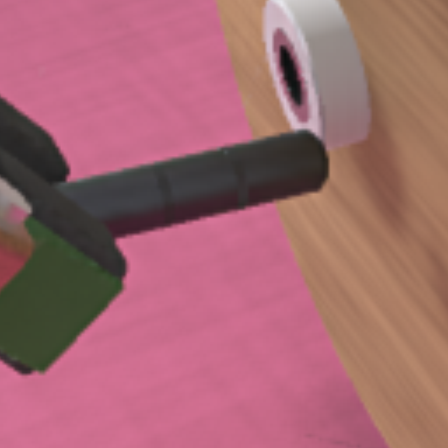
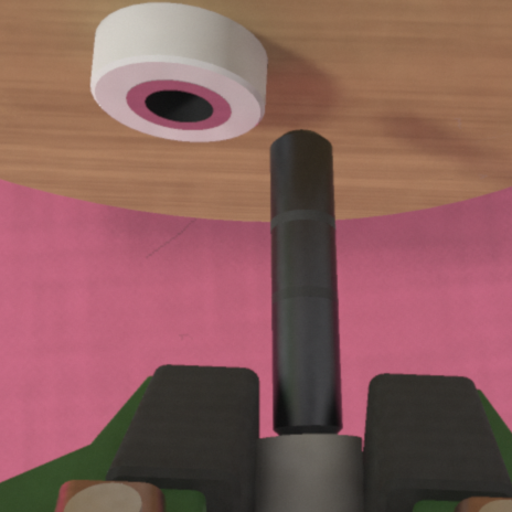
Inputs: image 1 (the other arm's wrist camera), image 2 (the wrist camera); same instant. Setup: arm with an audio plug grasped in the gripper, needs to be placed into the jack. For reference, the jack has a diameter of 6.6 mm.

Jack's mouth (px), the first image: [291, 76]
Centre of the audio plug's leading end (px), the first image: [320, 157]
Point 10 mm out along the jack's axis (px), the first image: [198, 102]
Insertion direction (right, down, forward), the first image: [0.90, -0.30, 0.32]
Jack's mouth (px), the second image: [179, 106]
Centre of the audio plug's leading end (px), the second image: [301, 141]
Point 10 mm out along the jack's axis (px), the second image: [172, 205]
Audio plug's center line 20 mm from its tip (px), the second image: [305, 332]
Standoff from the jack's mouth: 1.7 mm
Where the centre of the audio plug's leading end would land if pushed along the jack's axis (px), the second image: [301, 125]
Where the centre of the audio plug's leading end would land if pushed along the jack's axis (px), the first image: [336, 153]
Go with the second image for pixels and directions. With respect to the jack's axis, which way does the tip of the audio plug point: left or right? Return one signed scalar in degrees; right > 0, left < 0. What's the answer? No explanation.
-2.9
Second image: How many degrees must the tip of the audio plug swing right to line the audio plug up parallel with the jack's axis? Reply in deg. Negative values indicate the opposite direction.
2.9
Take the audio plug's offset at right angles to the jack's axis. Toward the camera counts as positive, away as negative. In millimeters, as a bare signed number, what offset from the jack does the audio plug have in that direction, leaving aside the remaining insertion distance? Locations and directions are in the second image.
-1.5
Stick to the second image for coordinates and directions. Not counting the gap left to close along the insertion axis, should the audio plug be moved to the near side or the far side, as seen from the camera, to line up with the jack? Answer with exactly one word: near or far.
near
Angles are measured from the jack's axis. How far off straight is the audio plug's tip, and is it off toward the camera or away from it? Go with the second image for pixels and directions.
6.4°, away from the camera
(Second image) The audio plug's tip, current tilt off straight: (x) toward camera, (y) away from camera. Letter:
y
